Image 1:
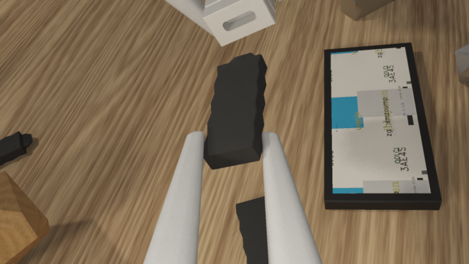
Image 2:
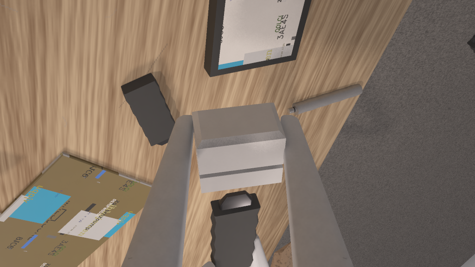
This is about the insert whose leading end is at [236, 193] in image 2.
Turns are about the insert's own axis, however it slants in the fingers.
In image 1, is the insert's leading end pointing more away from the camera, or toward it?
Away
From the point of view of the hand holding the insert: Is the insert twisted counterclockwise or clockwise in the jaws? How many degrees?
23 degrees counterclockwise
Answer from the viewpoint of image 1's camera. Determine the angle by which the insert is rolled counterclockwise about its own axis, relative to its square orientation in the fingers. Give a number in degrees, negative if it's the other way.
+23
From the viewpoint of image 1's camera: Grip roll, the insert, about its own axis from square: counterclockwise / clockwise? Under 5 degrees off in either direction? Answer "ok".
Counterclockwise
